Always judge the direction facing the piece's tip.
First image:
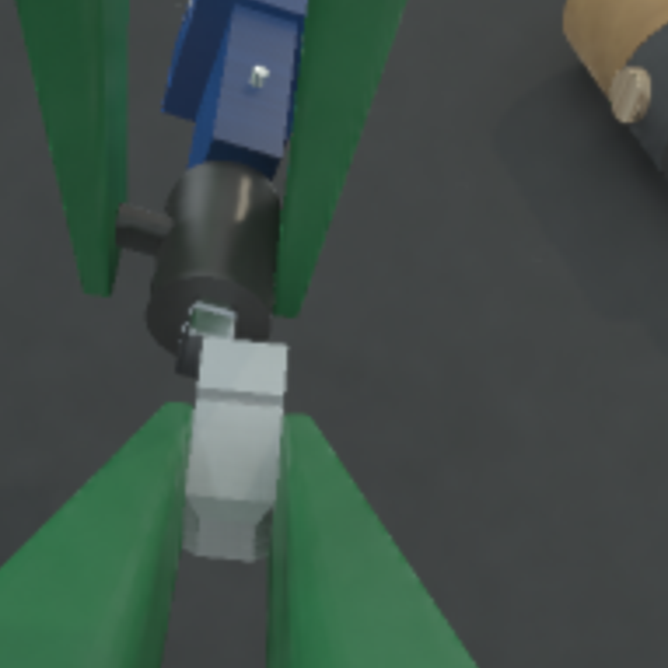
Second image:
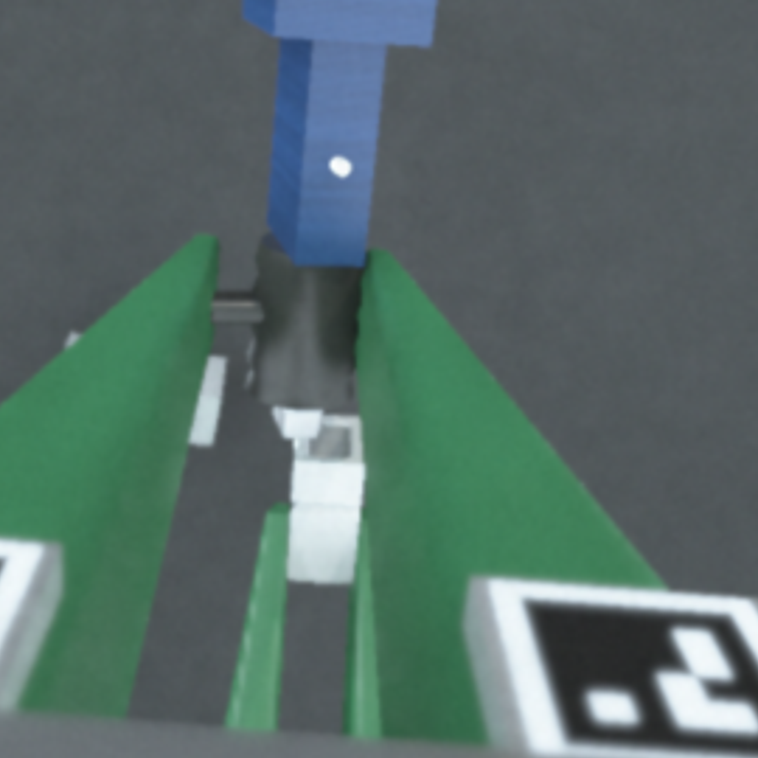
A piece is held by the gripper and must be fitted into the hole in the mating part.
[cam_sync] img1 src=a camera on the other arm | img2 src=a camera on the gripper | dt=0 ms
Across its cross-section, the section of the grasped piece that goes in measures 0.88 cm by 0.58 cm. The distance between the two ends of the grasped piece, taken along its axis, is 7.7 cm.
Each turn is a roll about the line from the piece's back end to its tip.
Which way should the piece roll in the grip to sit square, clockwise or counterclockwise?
Counterclockwise
